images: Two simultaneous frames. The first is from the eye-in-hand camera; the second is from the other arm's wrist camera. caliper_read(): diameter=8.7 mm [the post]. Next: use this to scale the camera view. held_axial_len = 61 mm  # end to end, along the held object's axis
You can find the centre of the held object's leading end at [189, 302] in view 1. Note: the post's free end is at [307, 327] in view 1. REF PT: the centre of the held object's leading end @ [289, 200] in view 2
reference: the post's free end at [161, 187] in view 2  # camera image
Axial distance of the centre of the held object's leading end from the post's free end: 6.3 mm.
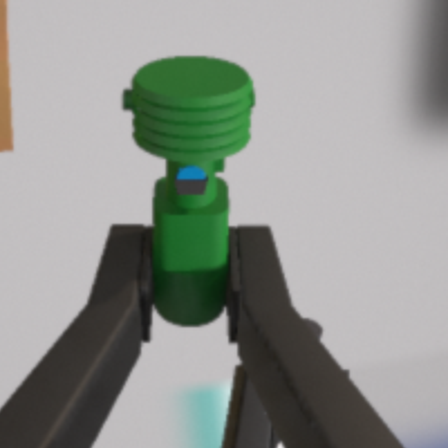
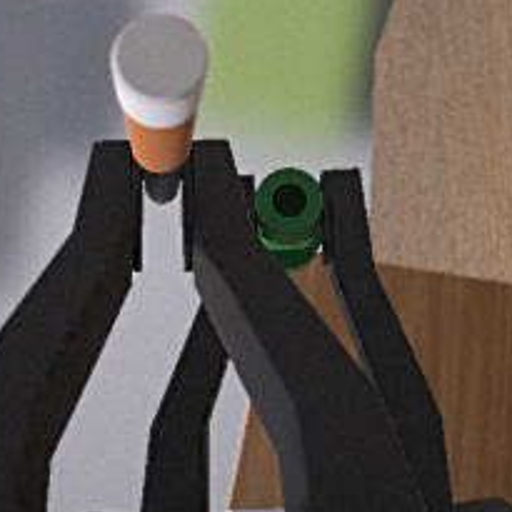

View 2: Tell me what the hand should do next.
Swing the held object's tail end 9° left and 6° up in the image, pivoting on its leading end. Shift the held object 33.5 mm left and 2.9 mm up in the image. Then slide it straight on.
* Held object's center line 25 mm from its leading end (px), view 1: [190, 222]
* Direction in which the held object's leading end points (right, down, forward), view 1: [-0.01, 0.85, 0.53]
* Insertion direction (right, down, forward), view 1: [-0.16, 0.89, 0.42]
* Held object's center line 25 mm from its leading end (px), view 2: [287, 219]
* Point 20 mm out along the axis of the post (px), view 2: [161, 197]
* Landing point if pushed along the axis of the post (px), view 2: [294, 197]
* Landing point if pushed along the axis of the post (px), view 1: [185, 321]
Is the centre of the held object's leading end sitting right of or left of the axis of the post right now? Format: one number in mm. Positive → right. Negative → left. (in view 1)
-31.6
